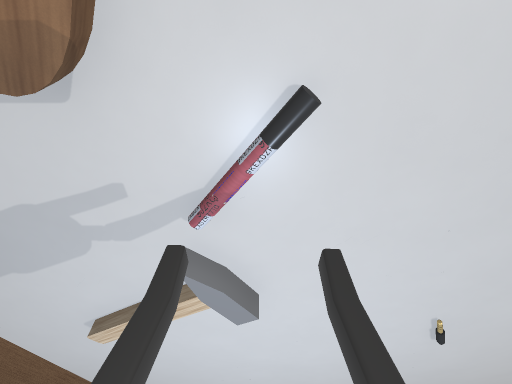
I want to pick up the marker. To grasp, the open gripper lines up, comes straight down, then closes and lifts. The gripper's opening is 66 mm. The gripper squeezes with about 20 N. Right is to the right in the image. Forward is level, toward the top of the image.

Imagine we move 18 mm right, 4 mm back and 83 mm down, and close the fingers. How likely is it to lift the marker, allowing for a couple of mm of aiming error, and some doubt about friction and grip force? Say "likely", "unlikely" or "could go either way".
unlikely
